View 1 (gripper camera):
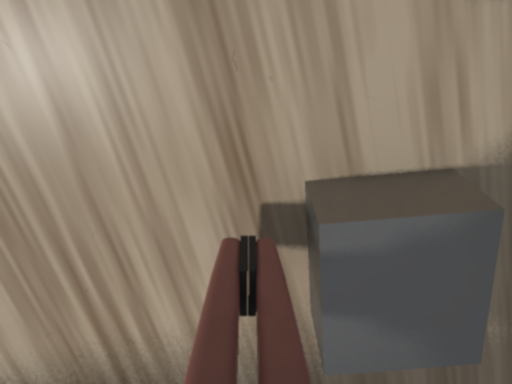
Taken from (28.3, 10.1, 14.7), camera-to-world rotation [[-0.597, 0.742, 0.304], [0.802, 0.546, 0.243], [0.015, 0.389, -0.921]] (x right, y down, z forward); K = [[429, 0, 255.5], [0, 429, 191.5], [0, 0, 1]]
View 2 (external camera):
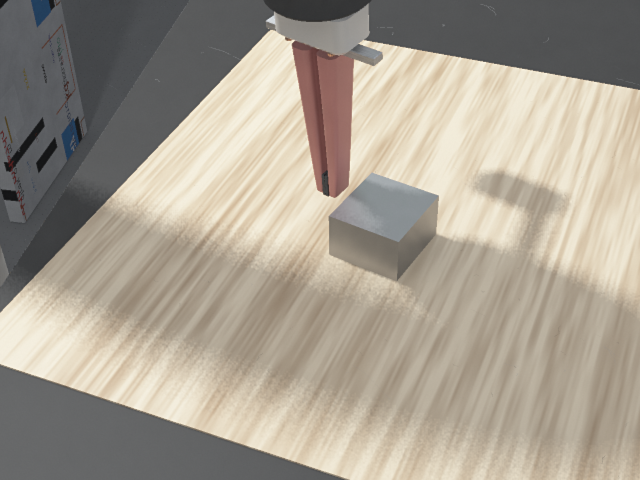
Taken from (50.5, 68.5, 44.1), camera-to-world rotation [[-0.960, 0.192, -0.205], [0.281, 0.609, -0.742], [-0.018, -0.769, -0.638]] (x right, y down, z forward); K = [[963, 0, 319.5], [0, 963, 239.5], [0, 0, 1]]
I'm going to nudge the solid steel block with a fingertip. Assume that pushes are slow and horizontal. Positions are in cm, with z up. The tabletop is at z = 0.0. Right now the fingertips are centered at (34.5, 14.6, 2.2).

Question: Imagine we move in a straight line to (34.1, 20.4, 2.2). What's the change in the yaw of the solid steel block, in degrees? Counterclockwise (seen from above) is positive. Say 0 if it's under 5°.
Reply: 33
